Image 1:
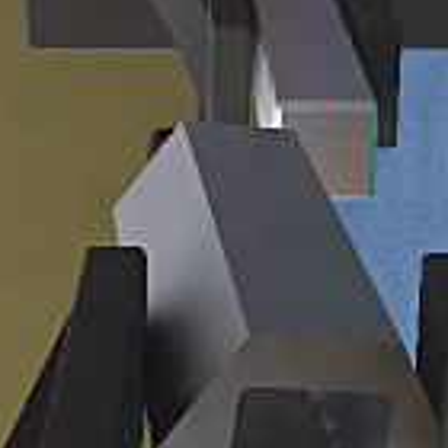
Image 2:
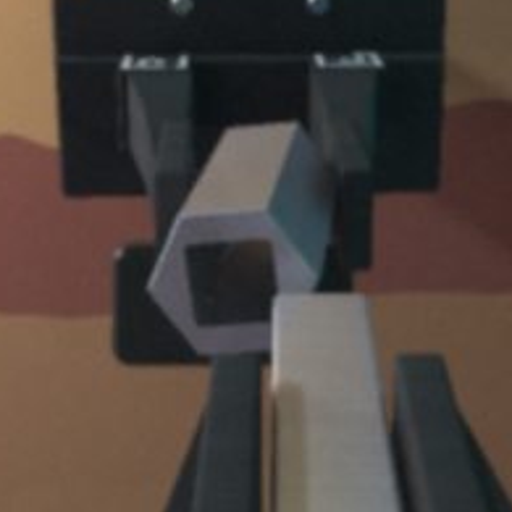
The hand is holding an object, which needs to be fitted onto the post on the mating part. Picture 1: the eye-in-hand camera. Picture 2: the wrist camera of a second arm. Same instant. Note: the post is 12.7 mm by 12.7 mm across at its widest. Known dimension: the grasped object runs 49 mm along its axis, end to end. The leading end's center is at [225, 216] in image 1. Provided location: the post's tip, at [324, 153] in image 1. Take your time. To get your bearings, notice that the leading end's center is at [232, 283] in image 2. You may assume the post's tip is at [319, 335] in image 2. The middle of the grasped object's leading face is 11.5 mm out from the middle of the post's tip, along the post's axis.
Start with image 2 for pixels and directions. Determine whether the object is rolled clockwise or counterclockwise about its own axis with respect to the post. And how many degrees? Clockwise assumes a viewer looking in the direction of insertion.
Clockwise, 6.8 degrees
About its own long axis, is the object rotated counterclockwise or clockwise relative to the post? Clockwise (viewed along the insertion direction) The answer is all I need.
Clockwise
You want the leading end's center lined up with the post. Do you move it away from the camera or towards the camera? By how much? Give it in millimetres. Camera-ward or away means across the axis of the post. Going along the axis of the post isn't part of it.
Away, 3.0 mm
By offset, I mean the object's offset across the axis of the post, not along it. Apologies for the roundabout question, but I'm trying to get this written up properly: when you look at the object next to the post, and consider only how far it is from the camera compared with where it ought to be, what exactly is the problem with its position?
It's too close to the camera
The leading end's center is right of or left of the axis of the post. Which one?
Left
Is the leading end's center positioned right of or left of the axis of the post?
Left
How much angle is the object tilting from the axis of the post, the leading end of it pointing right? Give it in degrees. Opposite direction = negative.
-5.8
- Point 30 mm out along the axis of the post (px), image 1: [354, 260]
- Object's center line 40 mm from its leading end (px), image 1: [287, 401]
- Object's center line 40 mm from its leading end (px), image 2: [264, 199]
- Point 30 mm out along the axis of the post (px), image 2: [314, 260]
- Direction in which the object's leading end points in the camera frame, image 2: [-0.10, 0.30, -0.95]
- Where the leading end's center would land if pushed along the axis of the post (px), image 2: [229, 313]
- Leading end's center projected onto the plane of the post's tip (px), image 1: [221, 177]
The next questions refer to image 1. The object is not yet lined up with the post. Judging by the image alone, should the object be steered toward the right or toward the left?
Toward the right
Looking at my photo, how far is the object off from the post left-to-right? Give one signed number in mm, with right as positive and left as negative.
-12.8 mm
